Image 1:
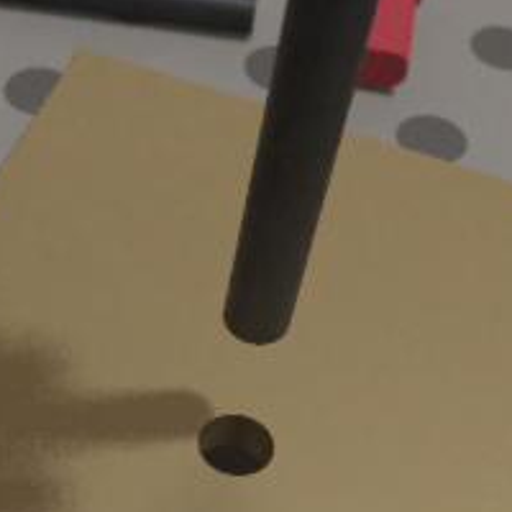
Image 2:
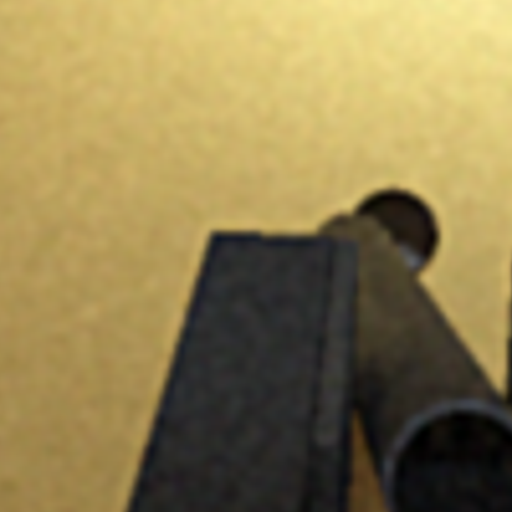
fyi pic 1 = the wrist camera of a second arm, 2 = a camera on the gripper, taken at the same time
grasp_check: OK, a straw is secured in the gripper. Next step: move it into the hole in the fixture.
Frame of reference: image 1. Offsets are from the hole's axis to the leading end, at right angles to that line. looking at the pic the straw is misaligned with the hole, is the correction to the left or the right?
to the right
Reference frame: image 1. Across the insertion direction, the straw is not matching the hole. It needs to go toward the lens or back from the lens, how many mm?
Toward the lens, 3.6 mm.
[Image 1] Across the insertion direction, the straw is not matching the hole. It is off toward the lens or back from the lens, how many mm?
Back from the lens, 3.6 mm.
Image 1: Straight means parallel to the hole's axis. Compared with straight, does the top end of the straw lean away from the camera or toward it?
toward
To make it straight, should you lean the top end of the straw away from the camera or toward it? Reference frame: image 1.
away
